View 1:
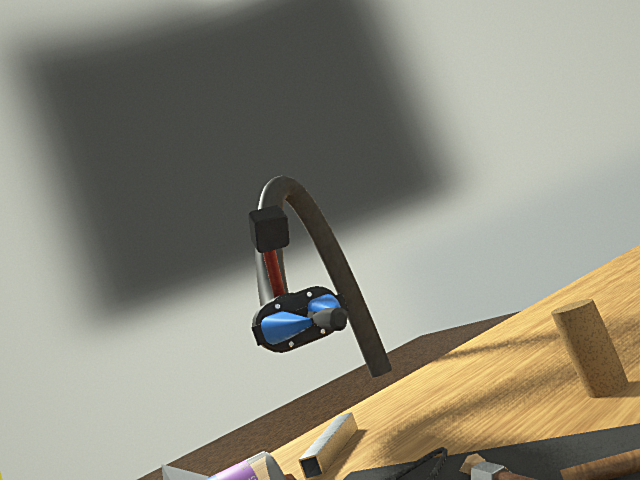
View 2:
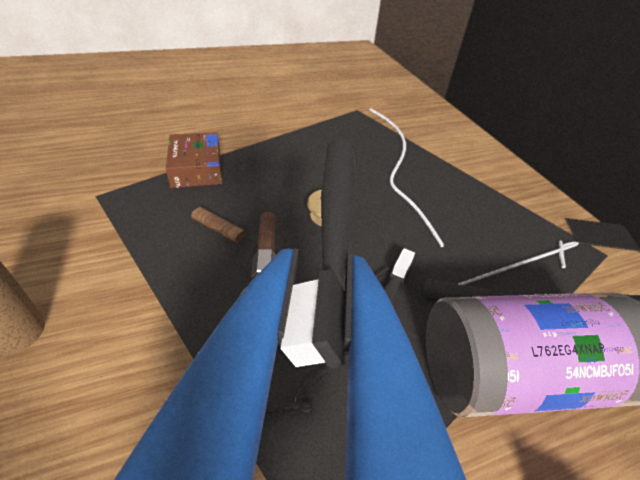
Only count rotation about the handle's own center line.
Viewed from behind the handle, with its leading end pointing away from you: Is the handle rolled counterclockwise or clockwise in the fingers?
Counterclockwise

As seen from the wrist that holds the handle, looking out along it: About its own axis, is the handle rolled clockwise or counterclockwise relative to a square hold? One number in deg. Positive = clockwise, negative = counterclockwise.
-27

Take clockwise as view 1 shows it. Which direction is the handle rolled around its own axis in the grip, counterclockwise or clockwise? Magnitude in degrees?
Clockwise, 27 degrees
